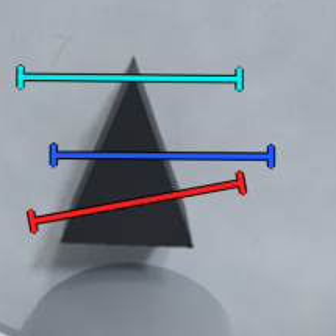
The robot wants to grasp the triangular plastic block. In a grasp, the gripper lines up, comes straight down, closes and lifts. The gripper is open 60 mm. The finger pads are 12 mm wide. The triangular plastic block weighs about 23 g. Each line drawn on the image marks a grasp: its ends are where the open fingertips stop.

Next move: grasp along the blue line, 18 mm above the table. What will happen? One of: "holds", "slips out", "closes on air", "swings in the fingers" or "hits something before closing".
holds
